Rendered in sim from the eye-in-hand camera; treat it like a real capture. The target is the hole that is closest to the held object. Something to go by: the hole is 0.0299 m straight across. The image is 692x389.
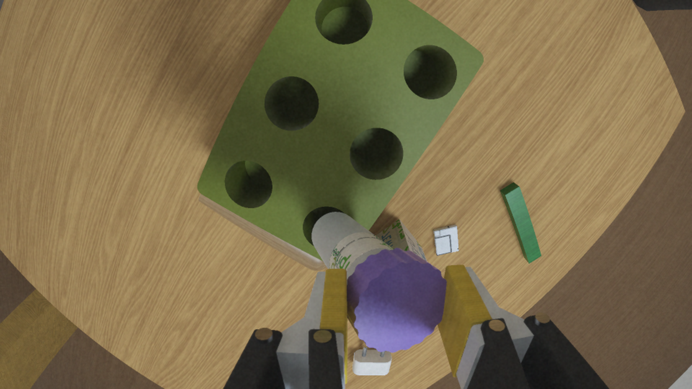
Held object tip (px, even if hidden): (334, 234)
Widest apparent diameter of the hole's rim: 49 px
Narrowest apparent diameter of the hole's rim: 43 px
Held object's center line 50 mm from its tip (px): (361, 264)
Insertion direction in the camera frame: [0.01, -0.36, 0.93]
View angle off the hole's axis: 27.8 degrees
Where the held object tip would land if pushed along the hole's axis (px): (334, 231)
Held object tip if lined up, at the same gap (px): (326, 232)
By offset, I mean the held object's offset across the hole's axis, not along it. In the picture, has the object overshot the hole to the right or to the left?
It has overshot to the right.
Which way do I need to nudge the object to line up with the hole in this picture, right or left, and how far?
Left, 4.7 mm
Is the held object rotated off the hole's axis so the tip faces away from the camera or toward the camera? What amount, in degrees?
Away, 14.1 degrees
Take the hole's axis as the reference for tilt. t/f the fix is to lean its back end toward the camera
false
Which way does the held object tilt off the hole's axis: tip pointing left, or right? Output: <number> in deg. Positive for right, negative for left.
-15.0
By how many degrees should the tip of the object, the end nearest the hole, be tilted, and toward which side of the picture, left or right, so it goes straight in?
15.0° to the right
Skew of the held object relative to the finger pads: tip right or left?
Left
